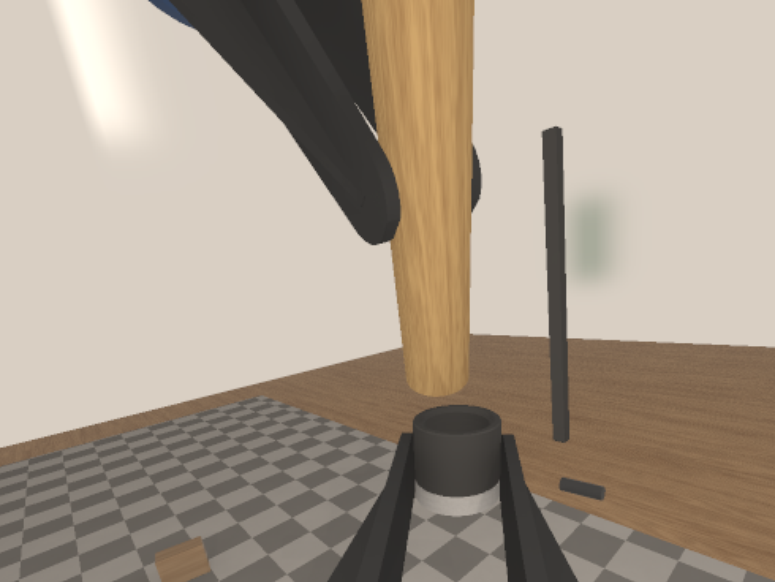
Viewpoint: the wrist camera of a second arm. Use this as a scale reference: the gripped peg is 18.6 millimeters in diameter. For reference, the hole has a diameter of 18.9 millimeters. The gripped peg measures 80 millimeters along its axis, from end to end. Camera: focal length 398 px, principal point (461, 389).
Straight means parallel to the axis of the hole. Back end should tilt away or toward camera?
away
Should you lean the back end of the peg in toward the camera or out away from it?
away
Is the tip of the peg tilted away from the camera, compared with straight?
Yes
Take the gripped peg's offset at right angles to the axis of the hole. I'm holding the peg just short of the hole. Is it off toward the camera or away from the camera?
It's off away from the camera.
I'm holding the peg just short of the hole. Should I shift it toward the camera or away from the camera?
I should shift it toward the camera.
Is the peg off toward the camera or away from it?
away
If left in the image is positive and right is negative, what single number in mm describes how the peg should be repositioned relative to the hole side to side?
-5.5 mm
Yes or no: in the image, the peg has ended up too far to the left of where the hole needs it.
Yes
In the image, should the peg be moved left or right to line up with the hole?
Right
